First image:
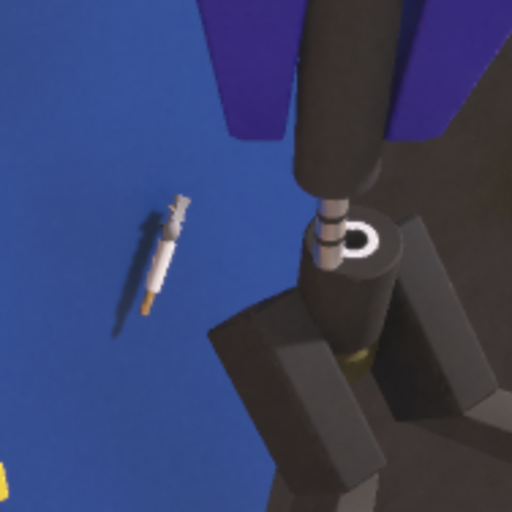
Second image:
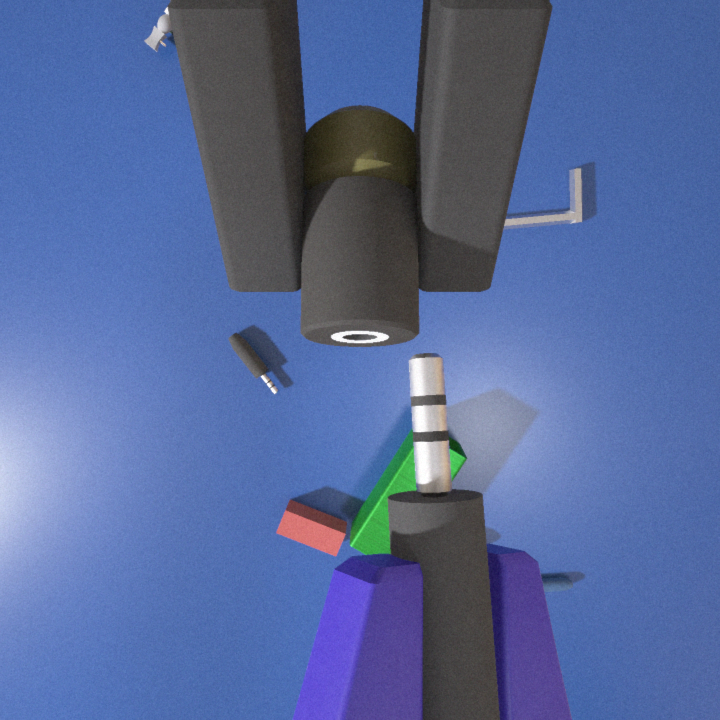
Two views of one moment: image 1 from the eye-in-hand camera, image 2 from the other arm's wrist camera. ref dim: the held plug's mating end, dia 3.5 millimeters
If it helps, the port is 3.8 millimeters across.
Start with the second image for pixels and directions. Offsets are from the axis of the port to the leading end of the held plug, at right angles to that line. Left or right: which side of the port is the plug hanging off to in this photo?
right
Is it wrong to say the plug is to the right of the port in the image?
No
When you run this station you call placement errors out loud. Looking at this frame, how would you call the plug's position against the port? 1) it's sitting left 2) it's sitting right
2
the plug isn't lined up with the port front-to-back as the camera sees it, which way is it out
forward, toward the camera
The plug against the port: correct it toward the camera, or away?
away
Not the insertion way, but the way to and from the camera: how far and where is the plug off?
1.9 mm too close to the camera
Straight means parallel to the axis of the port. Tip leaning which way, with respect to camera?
Toward the camera.
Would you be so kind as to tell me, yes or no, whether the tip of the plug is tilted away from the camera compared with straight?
No
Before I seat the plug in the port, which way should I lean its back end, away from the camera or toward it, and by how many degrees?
Toward the camera, by 2 degrees.
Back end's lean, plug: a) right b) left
a
